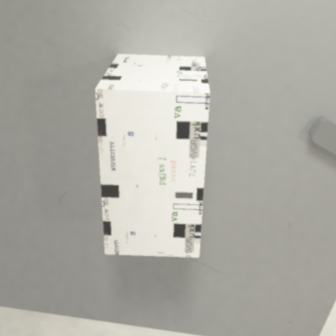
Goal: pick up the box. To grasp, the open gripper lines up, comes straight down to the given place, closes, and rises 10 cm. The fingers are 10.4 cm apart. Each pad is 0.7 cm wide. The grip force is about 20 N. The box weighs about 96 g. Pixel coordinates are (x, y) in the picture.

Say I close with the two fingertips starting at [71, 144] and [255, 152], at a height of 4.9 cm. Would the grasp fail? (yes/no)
no
